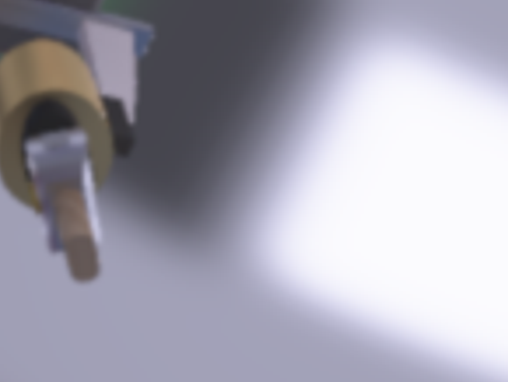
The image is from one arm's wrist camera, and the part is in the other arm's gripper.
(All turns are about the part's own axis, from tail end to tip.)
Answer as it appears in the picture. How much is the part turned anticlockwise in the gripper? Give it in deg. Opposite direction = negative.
26
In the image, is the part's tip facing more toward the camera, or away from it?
toward
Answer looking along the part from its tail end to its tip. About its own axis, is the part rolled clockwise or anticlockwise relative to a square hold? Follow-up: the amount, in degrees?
clockwise, 26 degrees
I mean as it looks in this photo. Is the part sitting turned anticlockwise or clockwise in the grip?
anticlockwise
